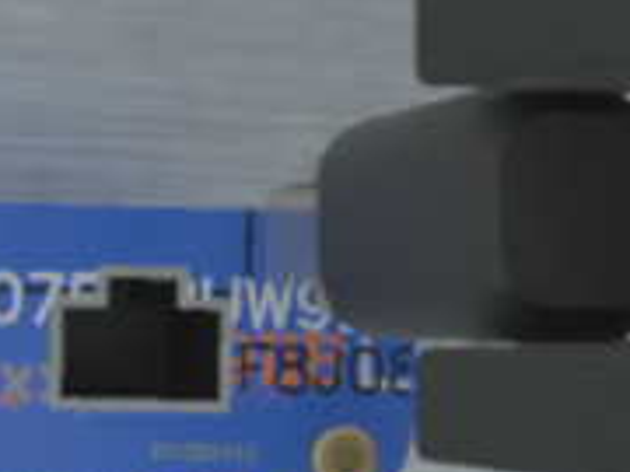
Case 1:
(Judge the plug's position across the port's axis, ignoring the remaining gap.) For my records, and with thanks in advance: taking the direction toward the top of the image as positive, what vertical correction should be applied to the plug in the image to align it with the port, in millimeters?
-10 mm
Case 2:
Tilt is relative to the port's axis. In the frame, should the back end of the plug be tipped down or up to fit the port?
down
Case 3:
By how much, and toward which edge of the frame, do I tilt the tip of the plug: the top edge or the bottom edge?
2.2° toward the top edge
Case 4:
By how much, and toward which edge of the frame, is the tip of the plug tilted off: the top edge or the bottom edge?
2.2° toward the bottom edge
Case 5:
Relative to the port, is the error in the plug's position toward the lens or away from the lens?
Away from the lens
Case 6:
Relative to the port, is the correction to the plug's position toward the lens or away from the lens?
Toward the lens
